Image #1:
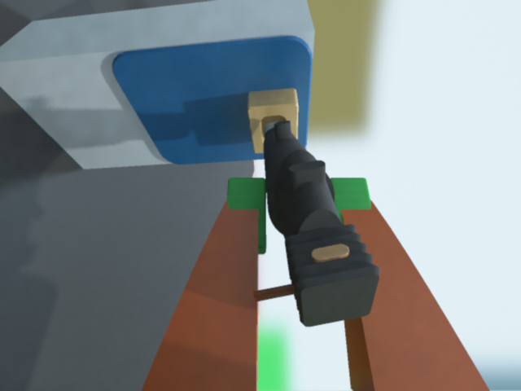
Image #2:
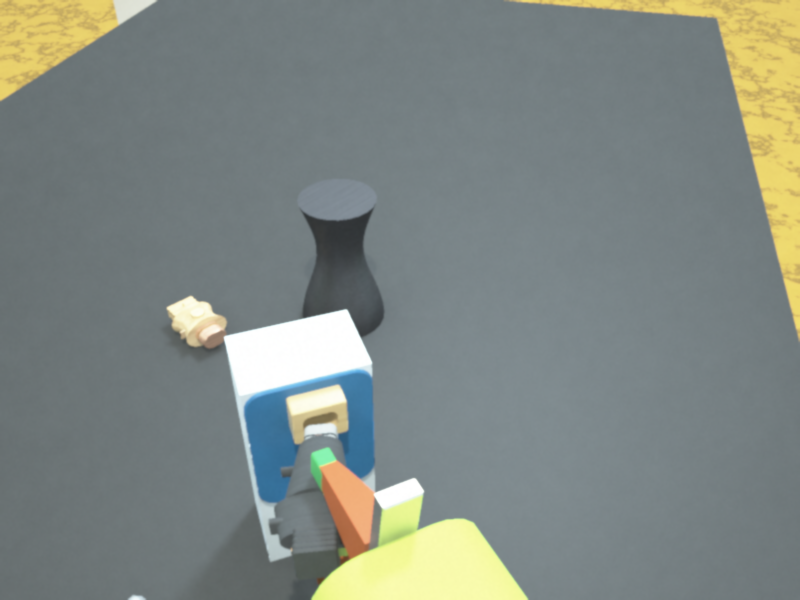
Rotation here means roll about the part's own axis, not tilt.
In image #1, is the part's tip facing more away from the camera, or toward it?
Away
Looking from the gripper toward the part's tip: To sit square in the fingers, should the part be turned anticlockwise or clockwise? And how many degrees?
Clockwise, 9 degrees
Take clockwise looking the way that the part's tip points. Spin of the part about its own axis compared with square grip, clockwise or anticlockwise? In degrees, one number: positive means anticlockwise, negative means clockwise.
9
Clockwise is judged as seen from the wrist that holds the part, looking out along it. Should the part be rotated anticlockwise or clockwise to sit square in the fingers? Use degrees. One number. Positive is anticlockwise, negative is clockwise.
-9
